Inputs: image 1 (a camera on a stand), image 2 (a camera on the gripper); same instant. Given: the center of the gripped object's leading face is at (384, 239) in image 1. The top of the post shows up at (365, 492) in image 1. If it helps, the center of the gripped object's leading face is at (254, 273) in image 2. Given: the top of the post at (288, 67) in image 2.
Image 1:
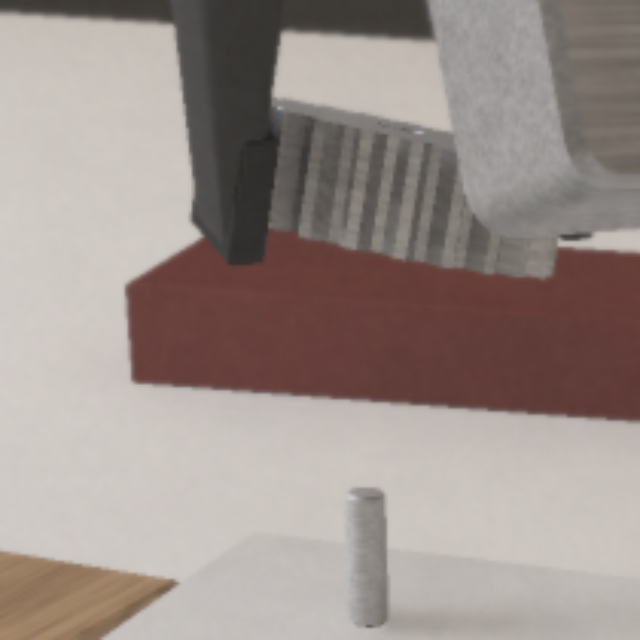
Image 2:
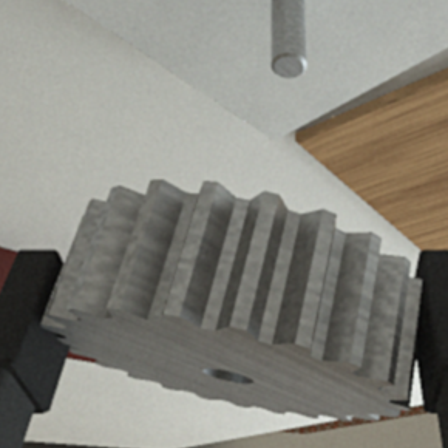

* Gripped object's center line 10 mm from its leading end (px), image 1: (396, 165)
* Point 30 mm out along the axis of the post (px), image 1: (359, 280)
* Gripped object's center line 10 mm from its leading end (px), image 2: (237, 341)
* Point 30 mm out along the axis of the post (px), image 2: (291, 235)
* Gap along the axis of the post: 34.6 mm
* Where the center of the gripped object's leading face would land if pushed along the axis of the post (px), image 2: (256, 78)
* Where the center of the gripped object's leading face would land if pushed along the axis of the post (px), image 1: (390, 482)
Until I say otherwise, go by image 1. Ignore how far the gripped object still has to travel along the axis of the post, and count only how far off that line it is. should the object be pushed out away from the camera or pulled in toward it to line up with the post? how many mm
pulled in toward the camera, 4.6 mm
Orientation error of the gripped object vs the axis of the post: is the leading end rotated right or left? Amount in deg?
11° left
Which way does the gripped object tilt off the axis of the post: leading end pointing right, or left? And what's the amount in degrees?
11° left
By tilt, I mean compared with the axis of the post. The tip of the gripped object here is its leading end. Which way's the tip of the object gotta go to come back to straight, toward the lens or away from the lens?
Away
